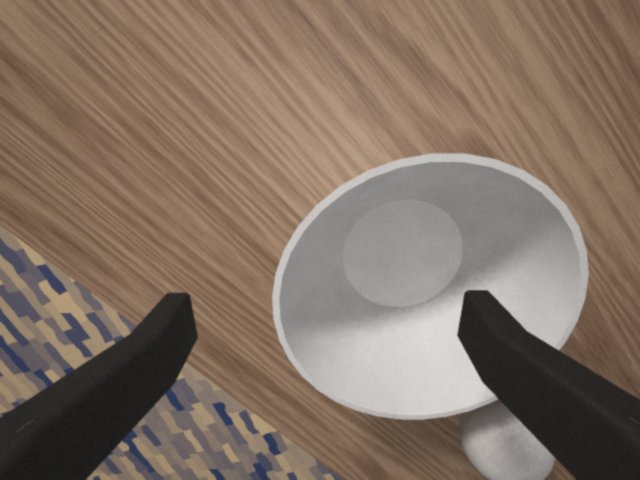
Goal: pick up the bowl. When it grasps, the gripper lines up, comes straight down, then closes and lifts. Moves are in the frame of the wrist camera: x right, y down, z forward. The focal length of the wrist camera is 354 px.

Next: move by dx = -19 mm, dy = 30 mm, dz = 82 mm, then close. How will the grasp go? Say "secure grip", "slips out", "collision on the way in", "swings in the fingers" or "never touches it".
swings in the fingers

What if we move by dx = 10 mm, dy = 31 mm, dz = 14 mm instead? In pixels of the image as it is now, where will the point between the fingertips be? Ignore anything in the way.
[350, 386]

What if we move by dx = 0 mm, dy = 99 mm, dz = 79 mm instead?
[324, 456]

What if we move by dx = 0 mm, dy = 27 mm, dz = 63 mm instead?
[323, 342]

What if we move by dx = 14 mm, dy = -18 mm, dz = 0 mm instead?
[366, 266]

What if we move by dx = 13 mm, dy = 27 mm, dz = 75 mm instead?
[346, 336]

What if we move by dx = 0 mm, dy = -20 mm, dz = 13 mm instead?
[325, 259]

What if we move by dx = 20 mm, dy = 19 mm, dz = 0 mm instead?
[383, 369]

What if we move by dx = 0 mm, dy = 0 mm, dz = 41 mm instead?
[324, 297]
